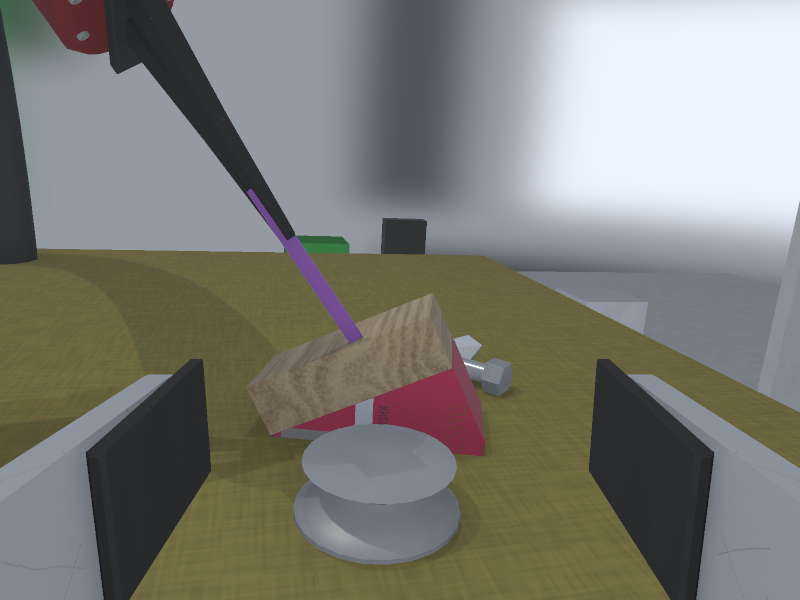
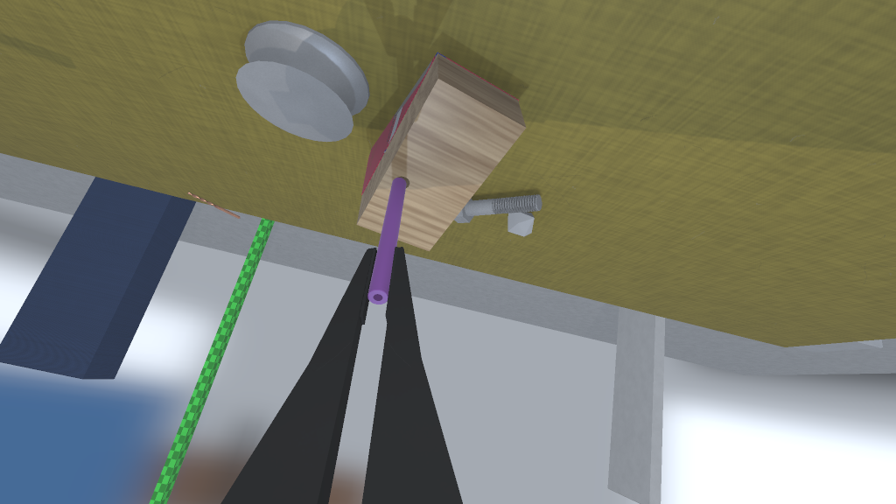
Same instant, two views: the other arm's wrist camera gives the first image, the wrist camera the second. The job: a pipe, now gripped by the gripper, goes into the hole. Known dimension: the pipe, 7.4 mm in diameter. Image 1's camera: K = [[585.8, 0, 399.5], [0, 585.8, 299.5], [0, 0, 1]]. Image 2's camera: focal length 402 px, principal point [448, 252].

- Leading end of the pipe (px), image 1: [355, 338]
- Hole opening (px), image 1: [355, 339]
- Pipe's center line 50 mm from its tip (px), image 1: [296, 251]
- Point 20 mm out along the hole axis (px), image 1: [338, 302]
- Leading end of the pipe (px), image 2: [399, 183]
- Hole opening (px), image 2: [401, 182]
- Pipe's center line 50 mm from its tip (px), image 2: [388, 240]
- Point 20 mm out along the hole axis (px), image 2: [399, 208]
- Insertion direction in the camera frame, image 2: [-0.02, -0.73, 0.68]
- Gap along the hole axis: 0.08 cm
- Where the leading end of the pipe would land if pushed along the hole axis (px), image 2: [399, 182]
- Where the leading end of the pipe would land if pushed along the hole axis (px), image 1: [356, 340]

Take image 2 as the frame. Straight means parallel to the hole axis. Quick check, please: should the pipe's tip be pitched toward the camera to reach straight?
Yes

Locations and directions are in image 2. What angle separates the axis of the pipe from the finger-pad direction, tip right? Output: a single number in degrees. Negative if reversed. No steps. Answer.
+1

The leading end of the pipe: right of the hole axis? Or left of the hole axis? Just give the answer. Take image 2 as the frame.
Left

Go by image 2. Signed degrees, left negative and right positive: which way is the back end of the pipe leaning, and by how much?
-2°

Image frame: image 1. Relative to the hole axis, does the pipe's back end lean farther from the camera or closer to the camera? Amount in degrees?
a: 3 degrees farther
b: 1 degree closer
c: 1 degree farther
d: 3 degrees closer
d

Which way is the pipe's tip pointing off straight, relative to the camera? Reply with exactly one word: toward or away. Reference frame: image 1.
away
